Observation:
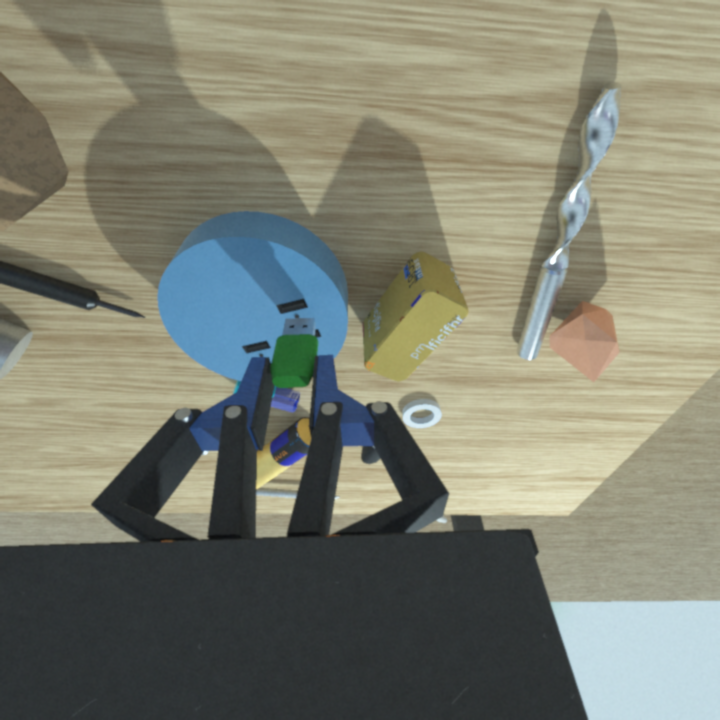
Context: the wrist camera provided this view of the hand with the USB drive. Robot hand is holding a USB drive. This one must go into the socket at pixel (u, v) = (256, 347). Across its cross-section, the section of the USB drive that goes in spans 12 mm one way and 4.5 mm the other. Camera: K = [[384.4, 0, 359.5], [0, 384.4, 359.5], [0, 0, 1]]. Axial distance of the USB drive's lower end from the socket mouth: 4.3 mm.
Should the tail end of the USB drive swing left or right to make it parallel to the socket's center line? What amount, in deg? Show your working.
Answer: Tip at (300, 322)
30 mm back along its center line: (292, 374)
If it were straight, that would be at (293, 375)
The difference has a component of 1.0 px left
At about 2.86 px/mm, that's 1.0 / 2.86 = 0.3 mm
Its tail end leans asin(0.3 / 30) = 1° that way, so its tip points right
Answer: 1° right

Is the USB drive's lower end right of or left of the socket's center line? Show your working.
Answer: Tip at (300, 322), socket at (256, 347)
Gap along the axis ≈ 4.3 mm
Pushed straight in, it lands at (301, 315)
Its miss has a component of 38.0 px right
Scale that way ≈ 2.36 px/mm
Offset = 38.0 / 2.36 = 16.1 mm
Answer: right

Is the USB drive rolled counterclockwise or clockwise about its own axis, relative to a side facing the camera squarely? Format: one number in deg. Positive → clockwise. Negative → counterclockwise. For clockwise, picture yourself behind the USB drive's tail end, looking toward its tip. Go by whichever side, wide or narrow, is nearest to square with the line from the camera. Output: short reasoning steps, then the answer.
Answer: Across its tip, its midline runs from (286, 322) to (315, 321)
Square to the camera, that would run from (285, 319) to (315, 324)
So it's rolled about 14° counterclockwise
Answer: -14

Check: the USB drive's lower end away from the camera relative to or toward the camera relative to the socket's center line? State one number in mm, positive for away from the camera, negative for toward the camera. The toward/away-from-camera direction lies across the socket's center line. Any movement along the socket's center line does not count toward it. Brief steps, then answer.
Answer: Tip at (300, 322), socket at (256, 347)
Gap along the axis ≈ 4.3 mm
Pushed straight in, it lands at (301, 315)
Its miss has a component of 40.0 px toward the camera
Scale that way ≈ 1.73 px/mm
Offset = 40.0 / 1.73 = 23.1 mm
Answer: -23.1

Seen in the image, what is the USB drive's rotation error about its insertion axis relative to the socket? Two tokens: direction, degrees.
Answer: clockwise 14

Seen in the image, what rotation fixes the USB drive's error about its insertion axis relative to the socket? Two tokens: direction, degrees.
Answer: anticlockwise 14

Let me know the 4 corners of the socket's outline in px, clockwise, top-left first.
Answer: (241, 346), (266, 340), (271, 348), (246, 353)

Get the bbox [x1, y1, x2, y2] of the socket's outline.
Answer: [241, 340, 271, 353]

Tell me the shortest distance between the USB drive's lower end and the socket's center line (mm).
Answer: 28.2
